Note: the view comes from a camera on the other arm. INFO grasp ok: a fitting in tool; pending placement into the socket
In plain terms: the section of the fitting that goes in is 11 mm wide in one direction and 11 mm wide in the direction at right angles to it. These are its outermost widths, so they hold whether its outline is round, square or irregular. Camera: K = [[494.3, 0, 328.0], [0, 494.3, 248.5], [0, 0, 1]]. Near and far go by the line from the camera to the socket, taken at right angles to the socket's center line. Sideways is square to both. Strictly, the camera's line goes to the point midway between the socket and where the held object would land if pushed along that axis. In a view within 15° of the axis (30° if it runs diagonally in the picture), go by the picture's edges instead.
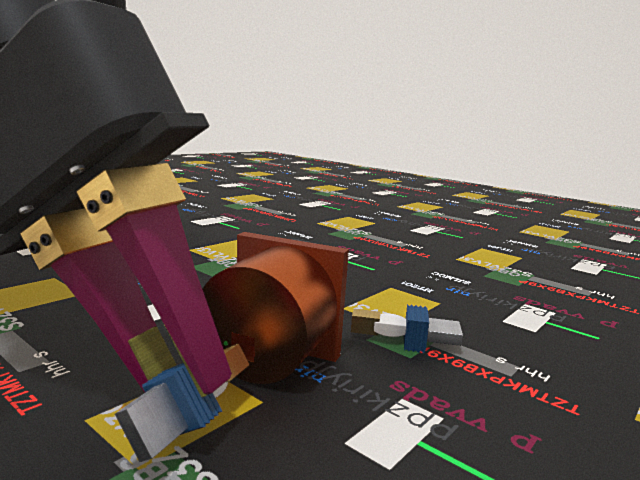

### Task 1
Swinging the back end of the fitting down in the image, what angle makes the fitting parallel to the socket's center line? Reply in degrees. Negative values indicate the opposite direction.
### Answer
2
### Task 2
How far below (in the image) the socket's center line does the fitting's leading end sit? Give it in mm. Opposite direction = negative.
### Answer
1.5
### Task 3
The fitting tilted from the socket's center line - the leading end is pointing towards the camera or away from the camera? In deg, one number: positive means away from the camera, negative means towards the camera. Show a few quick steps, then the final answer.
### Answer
If it were straight, the fitting would be seen about 41° from end-on
It's seen about 42° from end-on
Its back end leans 42 - 41 = 1° away from the camera, so its leading end points towards the camera
Answer: -1
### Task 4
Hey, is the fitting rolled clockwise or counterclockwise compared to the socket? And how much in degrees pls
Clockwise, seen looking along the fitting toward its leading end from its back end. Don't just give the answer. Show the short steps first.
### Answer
Across its leading end, its midline runs from (230, 347) to (240, 367)
Matched to the socket, that would run from (235, 347) to (235, 367)
So it's rolled about 33° counterclockwise
Answer: counterclockwise, 33 degrees
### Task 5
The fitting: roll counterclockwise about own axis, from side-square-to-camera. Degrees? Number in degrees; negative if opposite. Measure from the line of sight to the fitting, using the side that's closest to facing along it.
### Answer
-13
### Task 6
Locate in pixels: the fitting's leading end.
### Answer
(235, 357)
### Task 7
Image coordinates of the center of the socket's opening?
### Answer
(242, 347)
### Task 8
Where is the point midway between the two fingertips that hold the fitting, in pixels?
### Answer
(195, 394)
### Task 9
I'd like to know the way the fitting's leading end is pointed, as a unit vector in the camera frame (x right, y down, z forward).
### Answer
[0.39, -0.23, 0.89]
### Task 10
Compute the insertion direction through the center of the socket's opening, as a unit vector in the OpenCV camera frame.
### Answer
[0.35, -0.24, 0.91]
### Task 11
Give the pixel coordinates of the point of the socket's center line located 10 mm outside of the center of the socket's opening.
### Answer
(231, 356)
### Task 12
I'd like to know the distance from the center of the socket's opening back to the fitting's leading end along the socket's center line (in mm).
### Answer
9.3 mm
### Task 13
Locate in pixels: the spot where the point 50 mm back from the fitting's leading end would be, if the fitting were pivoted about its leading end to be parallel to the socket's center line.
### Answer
(166, 415)
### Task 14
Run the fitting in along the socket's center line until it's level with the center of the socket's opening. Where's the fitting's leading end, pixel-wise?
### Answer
(245, 348)
